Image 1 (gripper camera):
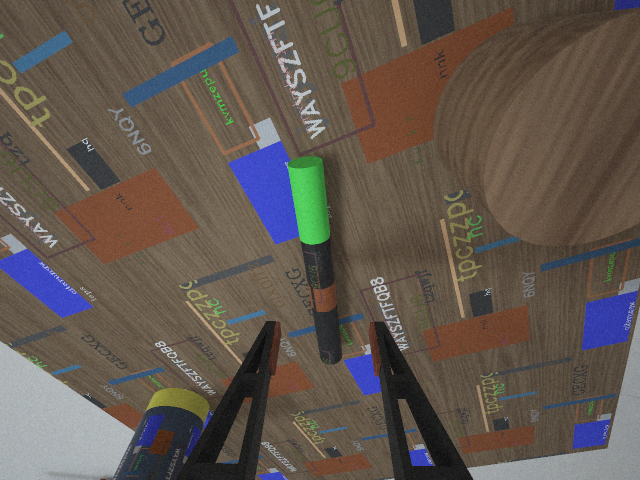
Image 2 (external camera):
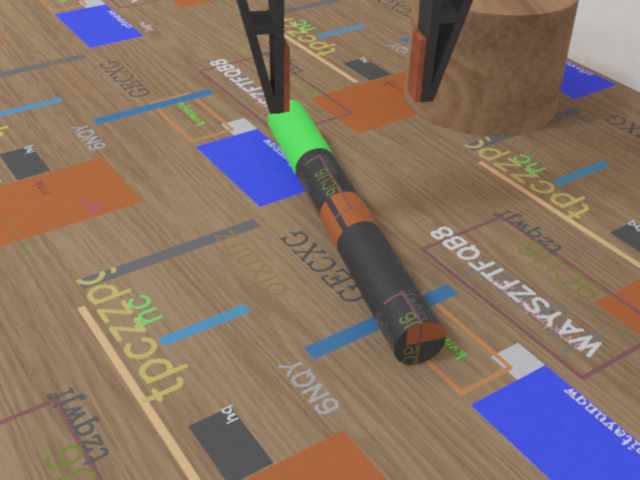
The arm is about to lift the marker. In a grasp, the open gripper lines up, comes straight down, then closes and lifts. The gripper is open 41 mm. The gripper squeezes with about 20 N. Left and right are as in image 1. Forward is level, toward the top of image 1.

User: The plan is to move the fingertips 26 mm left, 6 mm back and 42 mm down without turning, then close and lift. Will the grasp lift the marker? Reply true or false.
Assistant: false
